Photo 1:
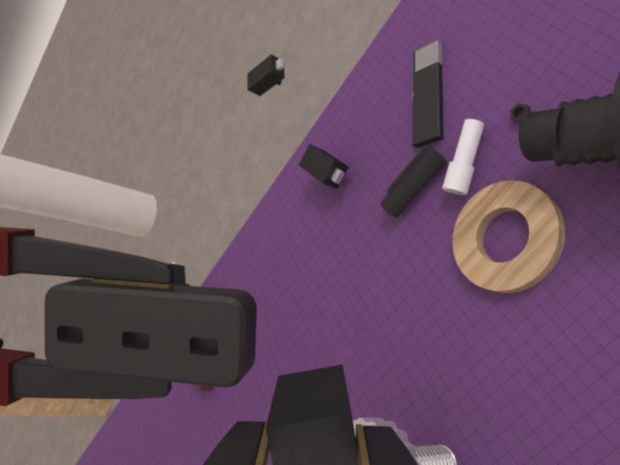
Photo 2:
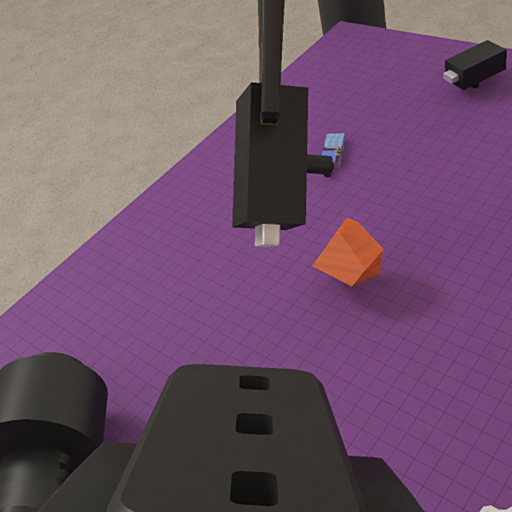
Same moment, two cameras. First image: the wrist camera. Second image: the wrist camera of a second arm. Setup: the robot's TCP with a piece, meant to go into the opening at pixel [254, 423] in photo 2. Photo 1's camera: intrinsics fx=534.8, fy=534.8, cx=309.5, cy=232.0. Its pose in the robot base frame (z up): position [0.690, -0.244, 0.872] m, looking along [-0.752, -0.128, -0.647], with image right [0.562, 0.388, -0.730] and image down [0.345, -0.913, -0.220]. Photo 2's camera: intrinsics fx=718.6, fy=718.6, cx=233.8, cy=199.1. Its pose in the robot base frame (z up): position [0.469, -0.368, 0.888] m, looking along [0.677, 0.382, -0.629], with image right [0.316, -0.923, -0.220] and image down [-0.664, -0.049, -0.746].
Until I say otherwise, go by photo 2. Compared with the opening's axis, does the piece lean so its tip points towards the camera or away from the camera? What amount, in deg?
8 degrees towards

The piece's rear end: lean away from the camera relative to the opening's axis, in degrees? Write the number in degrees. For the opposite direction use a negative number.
8

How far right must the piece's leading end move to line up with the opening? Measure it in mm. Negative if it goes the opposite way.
-0.8

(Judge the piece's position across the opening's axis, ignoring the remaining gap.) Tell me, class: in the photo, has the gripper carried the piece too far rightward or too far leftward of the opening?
It has carried it too far rightward.

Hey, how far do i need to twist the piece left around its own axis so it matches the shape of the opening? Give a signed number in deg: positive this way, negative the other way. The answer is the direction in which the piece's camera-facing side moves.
13

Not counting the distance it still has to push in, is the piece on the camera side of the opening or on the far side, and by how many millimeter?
On the far side, 68.8 mm.

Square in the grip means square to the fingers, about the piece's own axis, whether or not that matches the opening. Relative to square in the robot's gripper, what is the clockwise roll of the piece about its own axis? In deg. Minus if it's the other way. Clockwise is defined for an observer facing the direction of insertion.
-12

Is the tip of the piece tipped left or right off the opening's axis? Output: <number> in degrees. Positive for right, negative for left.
1

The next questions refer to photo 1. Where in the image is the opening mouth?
(135, 340)

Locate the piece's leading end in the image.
(315, 389)

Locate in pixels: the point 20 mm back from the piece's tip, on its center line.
(314, 416)

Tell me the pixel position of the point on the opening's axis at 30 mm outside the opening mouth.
(87, 367)

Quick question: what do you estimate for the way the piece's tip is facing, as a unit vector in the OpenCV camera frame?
[0.02, -0.05, 1.00]

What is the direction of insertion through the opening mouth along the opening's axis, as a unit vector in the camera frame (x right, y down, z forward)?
[0.16, -0.07, 0.98]

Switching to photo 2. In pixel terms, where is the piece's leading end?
(267, 245)

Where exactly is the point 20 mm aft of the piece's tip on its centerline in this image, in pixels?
(269, 169)

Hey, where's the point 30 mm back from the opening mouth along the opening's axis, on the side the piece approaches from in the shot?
(263, 240)

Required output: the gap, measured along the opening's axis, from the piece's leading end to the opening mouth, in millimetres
24.2

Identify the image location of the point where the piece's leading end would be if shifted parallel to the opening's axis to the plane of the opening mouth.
(262, 338)

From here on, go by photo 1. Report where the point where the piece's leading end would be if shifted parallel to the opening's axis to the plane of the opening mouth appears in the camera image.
(326, 363)

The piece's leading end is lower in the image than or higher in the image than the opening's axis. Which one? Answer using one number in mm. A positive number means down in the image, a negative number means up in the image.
4.9

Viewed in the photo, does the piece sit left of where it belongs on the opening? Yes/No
No

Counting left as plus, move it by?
68.6 mm
